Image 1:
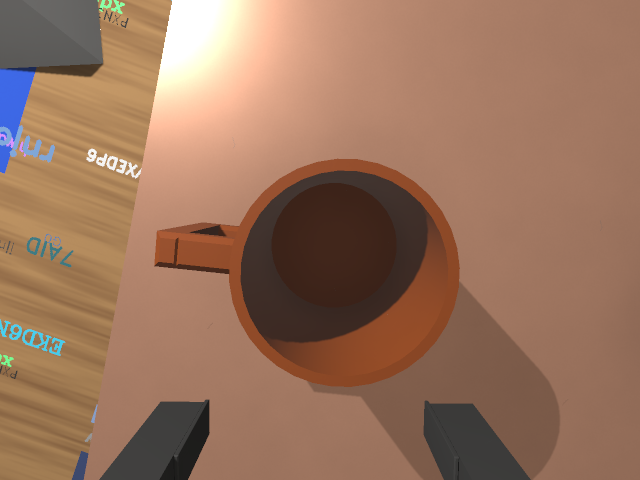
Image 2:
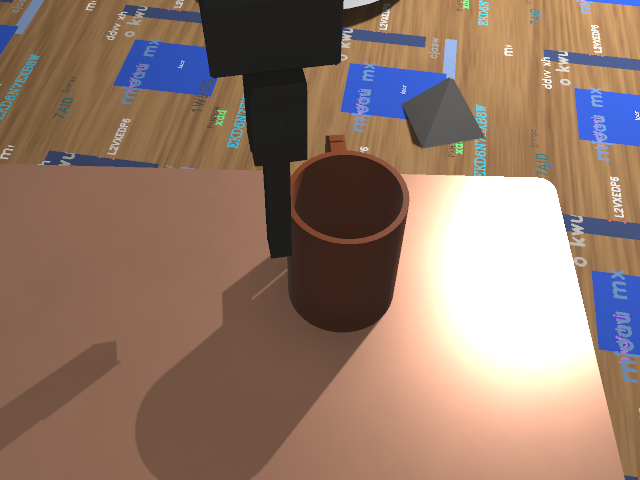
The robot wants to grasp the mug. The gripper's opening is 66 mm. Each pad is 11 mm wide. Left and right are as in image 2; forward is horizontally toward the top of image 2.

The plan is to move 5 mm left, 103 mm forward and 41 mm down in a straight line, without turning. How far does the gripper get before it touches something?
About 25 mm
